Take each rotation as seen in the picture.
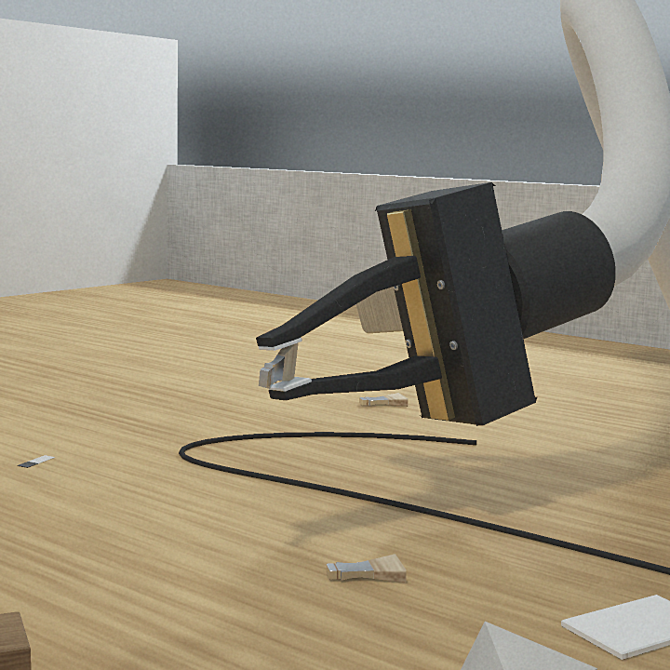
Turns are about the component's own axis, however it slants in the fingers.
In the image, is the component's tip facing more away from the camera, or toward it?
Toward
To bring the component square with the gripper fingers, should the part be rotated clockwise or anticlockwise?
Anticlockwise
